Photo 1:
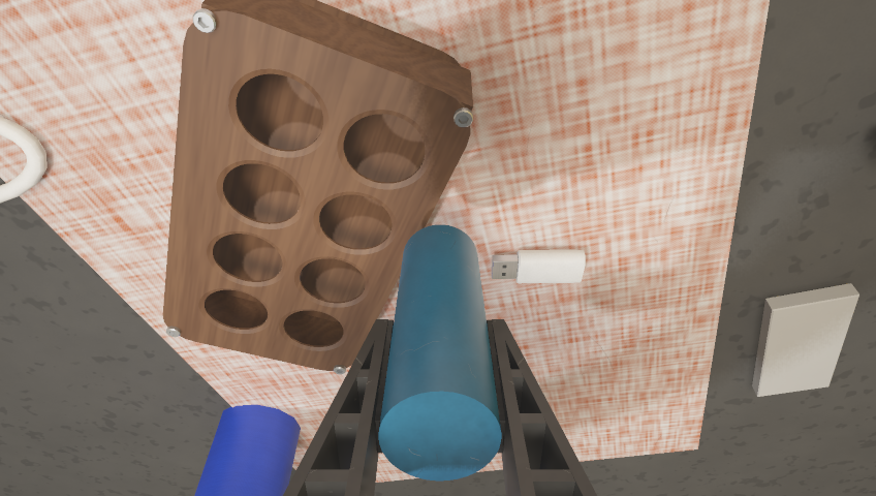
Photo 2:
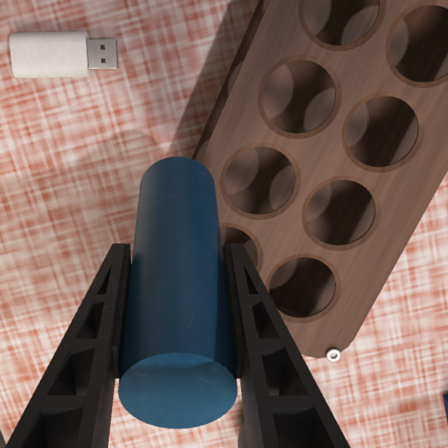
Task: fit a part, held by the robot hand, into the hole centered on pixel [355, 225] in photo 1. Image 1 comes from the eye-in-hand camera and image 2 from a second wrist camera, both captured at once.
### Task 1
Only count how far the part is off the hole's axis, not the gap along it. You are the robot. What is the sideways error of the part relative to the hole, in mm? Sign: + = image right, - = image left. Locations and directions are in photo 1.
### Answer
+32 mm
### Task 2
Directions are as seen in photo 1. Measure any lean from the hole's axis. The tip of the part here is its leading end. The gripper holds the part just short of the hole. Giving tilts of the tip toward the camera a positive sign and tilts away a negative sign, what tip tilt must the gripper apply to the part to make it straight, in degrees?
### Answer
+16°
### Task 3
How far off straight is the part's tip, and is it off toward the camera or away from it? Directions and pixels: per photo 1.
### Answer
16°, away from the camera
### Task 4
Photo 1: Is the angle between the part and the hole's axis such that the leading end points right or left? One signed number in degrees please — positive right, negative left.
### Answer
2
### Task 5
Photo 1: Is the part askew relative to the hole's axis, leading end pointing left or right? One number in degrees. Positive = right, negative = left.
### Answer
2
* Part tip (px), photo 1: (440, 258)
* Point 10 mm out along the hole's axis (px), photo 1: (351, 242)
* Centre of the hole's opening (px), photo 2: (260, 181)
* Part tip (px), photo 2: (177, 189)
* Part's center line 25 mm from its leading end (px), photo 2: (177, 232)
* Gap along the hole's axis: 0.016 m
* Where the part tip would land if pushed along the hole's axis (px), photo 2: (177, 177)
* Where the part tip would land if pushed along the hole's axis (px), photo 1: (440, 229)
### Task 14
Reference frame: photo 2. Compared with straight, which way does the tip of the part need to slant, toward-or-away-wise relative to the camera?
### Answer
Away from the camera
